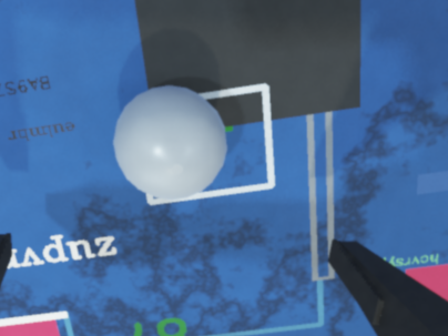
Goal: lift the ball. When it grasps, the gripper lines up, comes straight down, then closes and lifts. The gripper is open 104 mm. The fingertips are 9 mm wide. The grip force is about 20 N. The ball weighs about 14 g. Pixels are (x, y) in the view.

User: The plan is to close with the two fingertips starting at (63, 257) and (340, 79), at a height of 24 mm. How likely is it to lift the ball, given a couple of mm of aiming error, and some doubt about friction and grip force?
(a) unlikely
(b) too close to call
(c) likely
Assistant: b
